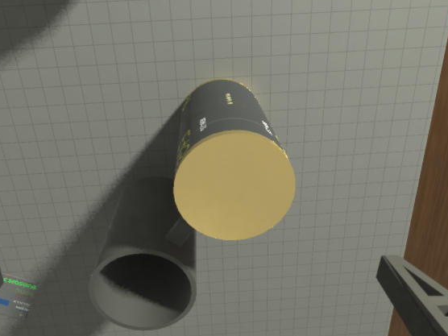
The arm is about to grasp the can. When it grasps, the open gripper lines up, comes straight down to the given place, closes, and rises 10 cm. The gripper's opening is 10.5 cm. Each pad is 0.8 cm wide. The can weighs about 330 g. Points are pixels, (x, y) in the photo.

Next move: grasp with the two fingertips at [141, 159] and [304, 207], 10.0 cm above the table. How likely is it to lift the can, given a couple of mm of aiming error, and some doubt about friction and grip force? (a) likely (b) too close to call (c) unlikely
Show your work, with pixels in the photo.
Way in: clear.
The fingers overlap it by 2.2 cm from their tips.
Width at the pads: 6.4 cm
Once gripped, the pads press on it about 5° from head-on.
Weight: about 330 g
Center of mass: [226, 145], 0.9 cm horizontally from the middle of where it's gripped
The pads can hold that.
Answer: a
